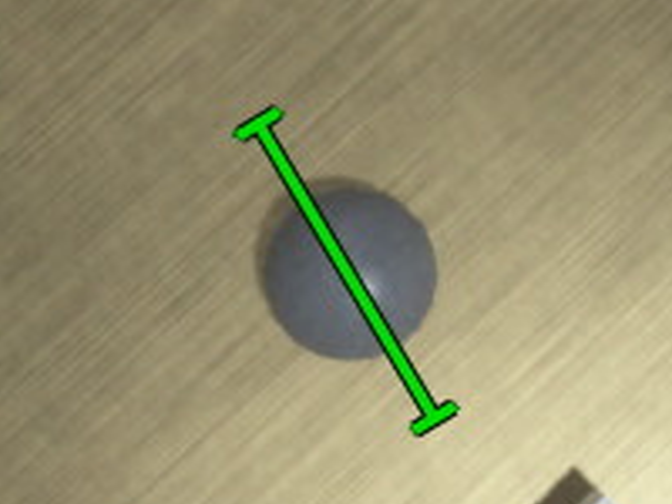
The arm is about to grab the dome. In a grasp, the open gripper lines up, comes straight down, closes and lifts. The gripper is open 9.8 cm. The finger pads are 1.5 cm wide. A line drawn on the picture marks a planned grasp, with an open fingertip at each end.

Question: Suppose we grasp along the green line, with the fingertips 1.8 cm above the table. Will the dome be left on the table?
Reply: Yes
